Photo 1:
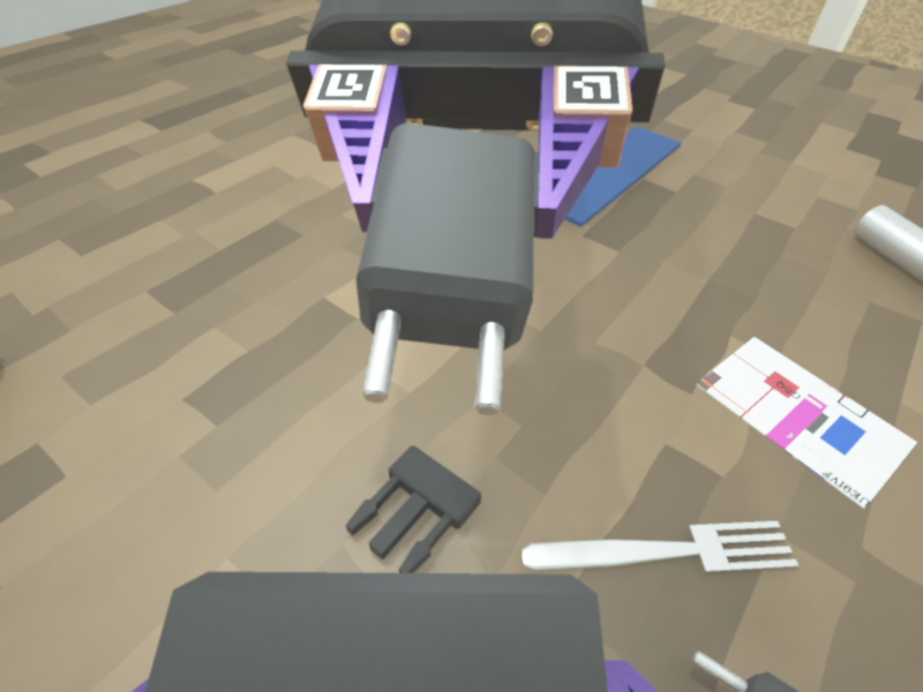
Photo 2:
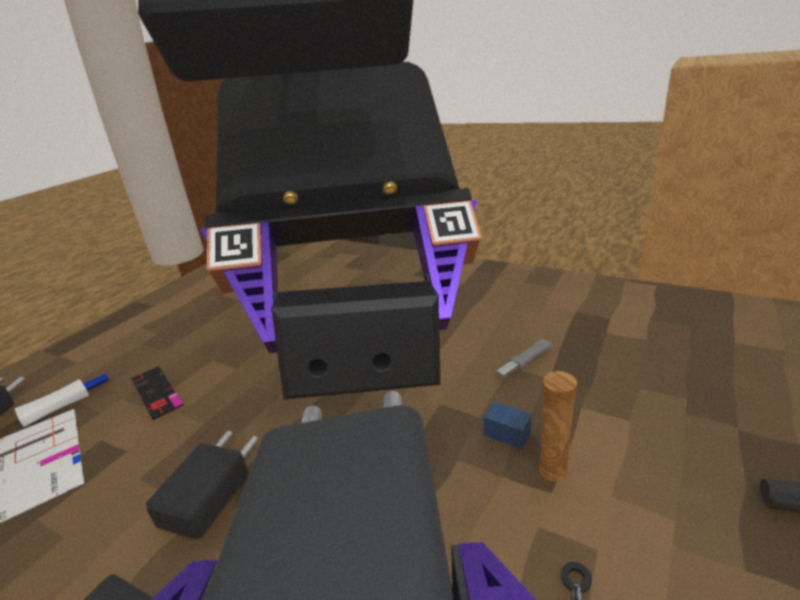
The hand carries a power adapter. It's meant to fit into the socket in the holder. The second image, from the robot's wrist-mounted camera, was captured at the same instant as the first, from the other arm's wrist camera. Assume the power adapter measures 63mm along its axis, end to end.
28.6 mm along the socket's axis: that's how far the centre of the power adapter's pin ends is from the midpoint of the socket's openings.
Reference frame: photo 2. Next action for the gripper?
Tilt the power adapter's back end 3 degrees to the right, pivoting on its tip. Twist it 8 degrees clockwise, as seen from its back end. Shift the power adapter 3.2 mm away from the viewer. Then push it straight in.
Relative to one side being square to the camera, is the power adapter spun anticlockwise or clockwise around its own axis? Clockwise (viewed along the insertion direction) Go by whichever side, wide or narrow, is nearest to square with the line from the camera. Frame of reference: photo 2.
Anticlockwise
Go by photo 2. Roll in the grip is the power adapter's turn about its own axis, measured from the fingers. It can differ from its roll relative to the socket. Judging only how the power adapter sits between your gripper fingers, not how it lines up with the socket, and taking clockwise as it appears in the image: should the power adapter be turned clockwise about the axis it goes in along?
Yes
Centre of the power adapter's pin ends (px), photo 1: [431, 404]
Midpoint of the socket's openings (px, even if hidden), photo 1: [428, 593]
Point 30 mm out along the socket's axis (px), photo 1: [436, 405]
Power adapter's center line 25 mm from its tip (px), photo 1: [445, 289]
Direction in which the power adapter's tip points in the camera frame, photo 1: [-0.08, 0.83, -0.56]
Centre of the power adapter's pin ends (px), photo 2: [352, 405]
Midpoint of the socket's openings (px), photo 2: [350, 365]
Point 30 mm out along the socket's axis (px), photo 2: [351, 420]
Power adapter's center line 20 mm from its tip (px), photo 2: [348, 460]
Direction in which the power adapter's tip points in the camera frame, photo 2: [-0.05, -0.33, 0.94]
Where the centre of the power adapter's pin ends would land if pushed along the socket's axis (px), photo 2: [351, 355]
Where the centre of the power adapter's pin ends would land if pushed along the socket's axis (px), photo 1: [421, 590]
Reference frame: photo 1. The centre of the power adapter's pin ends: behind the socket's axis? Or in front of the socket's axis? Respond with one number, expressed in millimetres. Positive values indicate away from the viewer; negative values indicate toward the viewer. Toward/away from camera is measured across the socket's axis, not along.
-3.1
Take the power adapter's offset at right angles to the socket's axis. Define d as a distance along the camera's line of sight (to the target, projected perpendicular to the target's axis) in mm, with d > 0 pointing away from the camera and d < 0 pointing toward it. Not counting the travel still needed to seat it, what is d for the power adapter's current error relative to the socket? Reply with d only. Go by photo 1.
-3.1
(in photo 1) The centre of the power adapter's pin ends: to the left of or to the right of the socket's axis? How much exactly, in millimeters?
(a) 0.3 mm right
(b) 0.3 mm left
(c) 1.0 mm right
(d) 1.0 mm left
d
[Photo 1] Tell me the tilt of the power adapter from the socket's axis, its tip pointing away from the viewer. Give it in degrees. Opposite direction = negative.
-1
